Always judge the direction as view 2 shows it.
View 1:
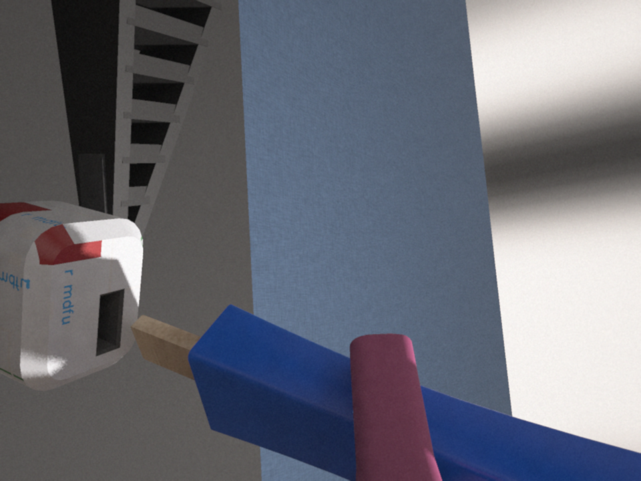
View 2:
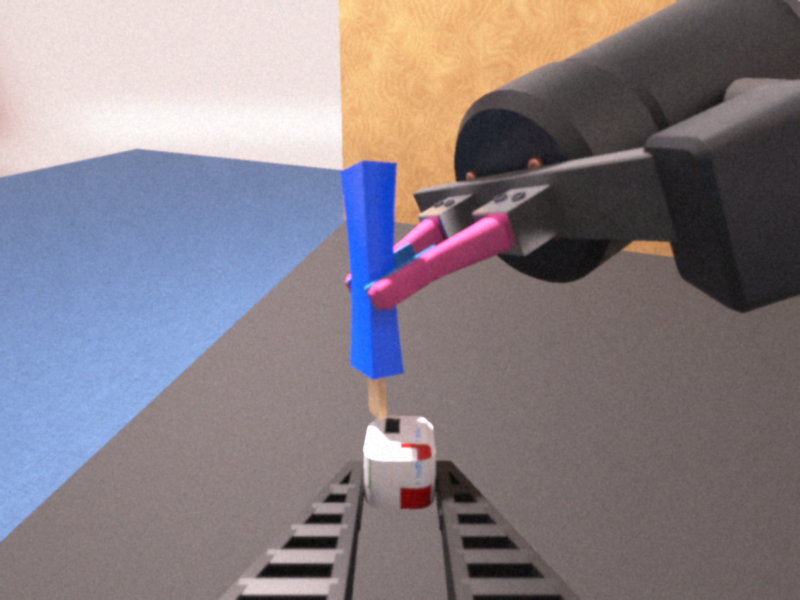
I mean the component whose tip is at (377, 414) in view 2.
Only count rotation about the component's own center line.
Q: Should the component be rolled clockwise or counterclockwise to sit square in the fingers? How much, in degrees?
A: Clockwise, 5°
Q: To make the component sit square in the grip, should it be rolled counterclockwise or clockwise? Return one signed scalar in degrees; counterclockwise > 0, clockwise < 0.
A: -5
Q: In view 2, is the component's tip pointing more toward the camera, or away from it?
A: Away
